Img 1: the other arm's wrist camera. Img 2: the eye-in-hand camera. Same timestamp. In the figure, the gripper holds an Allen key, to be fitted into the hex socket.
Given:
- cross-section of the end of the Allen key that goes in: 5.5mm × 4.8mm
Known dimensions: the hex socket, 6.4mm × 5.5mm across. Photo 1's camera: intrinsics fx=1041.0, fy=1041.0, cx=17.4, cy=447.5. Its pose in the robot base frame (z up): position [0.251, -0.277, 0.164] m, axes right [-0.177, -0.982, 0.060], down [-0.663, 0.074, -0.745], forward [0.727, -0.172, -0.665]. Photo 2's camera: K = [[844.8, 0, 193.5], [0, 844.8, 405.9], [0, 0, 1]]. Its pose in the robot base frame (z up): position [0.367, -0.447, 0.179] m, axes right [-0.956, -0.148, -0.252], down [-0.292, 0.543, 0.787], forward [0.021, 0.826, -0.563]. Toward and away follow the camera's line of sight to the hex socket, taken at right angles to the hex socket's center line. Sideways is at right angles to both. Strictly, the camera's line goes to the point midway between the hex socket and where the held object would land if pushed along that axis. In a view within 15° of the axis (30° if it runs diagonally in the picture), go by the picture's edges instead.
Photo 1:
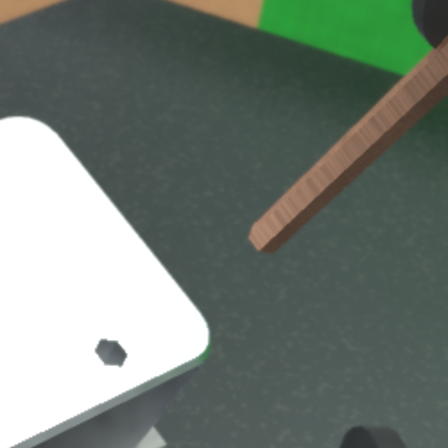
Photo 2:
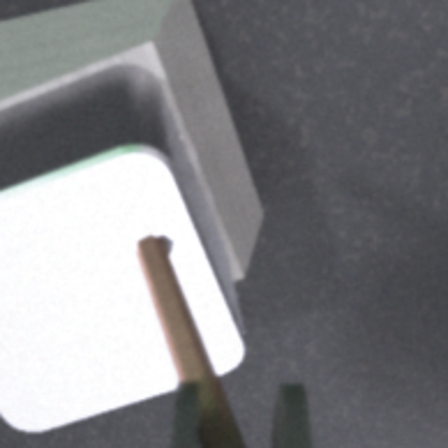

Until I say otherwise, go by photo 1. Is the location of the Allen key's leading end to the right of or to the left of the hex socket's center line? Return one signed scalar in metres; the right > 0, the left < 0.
+0.0098

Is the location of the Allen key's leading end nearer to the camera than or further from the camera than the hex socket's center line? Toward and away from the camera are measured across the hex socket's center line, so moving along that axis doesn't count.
Further

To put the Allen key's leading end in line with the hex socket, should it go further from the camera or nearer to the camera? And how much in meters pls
0.0156 m nearer

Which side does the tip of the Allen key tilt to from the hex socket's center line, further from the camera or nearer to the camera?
Further

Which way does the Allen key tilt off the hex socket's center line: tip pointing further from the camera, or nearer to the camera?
Further

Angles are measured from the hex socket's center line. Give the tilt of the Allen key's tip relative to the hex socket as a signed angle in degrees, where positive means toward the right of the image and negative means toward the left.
-8°

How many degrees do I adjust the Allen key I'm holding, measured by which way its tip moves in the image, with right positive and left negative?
8°

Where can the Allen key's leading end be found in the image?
(261, 240)

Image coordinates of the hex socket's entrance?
(111, 352)

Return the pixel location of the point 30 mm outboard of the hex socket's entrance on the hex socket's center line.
(185, 236)

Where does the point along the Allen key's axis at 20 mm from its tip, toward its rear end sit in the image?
(342, 163)

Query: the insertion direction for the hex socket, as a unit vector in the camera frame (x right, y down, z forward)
[-0.29, 0.49, 0.82]

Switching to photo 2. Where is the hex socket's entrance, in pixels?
(160, 246)

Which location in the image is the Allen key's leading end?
(148, 245)

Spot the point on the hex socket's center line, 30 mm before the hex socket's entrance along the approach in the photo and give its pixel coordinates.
(174, 348)

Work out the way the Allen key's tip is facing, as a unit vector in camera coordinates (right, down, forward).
[-0.24, -0.67, 0.70]

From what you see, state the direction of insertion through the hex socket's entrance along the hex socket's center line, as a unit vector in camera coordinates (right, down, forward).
[-0.11, -0.73, 0.68]

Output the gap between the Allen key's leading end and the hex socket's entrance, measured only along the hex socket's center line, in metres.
0.0243

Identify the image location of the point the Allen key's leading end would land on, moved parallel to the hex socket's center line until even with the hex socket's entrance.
(139, 166)

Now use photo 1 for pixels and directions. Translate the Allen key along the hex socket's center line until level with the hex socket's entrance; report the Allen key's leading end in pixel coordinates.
(195, 329)

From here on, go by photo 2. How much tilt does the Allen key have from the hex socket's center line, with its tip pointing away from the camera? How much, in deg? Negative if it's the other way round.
+3
